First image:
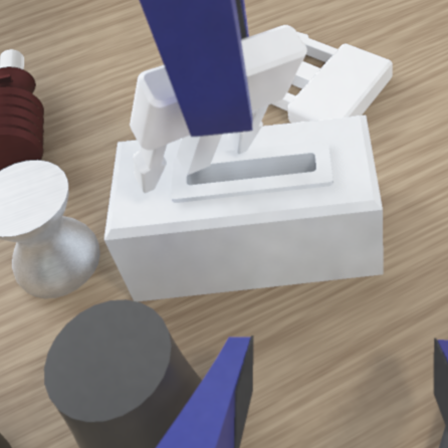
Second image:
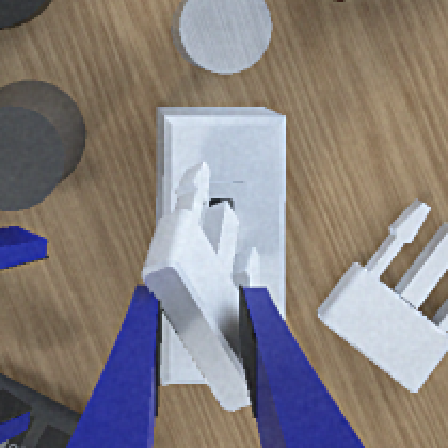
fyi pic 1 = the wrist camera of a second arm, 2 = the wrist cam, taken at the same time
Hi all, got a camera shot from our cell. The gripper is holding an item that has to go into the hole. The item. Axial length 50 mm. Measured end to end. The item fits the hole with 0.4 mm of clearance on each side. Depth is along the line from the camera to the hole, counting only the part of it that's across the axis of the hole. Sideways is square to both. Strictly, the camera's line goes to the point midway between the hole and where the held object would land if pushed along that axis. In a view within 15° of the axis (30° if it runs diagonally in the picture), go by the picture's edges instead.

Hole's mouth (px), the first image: (251, 168)

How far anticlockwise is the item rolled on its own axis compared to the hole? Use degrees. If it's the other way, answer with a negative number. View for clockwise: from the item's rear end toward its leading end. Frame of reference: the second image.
29

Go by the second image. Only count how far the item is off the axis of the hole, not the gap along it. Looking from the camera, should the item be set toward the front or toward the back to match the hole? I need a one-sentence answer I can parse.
It should be set toward the back.

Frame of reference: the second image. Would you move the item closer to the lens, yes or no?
No
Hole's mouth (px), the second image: (220, 263)
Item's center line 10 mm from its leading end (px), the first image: (198, 144)

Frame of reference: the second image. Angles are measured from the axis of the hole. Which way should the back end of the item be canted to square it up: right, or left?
It should be canted right.

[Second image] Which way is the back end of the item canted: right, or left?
It's canted left.
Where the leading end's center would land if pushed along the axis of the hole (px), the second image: (219, 208)
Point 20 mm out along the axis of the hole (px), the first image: (241, 120)
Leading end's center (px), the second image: (222, 213)
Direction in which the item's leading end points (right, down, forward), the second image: [0.16, -0.31, 0.94]
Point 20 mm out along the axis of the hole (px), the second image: (231, 286)
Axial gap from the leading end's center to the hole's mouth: 6 mm
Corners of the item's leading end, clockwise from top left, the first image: (133, 174), (238, 132), (248, 150), (143, 194)
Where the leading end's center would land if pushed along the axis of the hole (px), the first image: (197, 176)
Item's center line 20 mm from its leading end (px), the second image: (215, 257)

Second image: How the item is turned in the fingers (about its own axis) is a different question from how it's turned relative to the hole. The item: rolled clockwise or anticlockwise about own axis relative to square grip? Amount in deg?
29° anticlockwise
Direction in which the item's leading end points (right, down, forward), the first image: [-0.28, 0.52, 0.81]
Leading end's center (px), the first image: (193, 161)

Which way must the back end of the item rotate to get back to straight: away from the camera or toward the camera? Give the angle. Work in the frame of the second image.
Toward the camera, 11°

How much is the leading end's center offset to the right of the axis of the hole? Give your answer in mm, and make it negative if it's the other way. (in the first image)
-15

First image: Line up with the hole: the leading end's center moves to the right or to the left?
Right

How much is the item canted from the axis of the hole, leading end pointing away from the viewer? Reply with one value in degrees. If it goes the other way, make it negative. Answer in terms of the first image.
17

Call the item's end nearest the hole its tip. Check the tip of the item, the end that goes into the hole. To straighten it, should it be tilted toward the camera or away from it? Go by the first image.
Toward the camera
